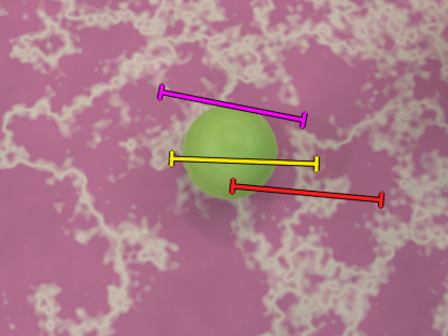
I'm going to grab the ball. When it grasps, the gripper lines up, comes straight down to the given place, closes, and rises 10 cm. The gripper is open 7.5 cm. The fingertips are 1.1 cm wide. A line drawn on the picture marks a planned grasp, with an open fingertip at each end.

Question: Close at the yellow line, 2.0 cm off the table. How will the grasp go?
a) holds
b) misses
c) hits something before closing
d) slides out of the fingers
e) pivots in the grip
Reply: a
